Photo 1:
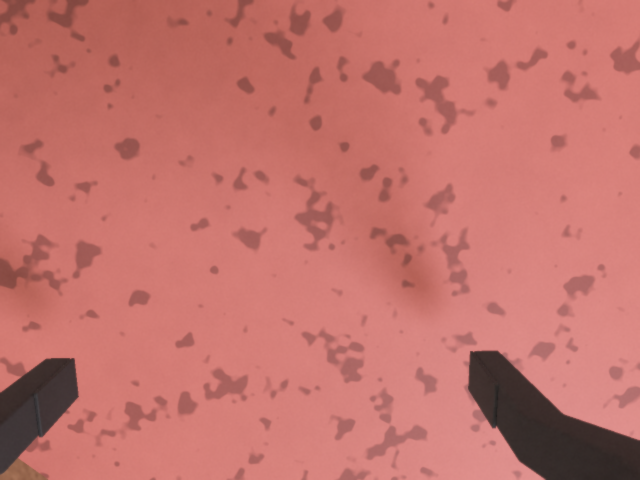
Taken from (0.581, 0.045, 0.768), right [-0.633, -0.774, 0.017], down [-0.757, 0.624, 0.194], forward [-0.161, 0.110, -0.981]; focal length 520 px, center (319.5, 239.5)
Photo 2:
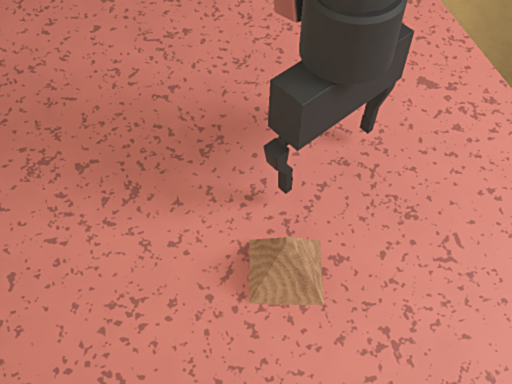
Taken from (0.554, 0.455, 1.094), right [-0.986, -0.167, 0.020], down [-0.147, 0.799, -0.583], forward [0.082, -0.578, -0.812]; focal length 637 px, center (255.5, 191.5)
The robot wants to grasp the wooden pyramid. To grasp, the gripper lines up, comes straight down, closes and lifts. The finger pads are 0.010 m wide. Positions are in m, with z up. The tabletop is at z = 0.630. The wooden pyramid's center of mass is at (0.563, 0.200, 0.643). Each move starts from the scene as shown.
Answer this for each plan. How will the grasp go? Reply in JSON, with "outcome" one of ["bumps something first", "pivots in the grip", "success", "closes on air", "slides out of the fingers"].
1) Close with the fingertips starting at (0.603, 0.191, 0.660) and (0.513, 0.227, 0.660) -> {"outcome": "slides out of the fingers"}
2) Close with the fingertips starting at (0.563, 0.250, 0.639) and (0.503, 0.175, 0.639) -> {"outcome": "slides out of the fingers"}
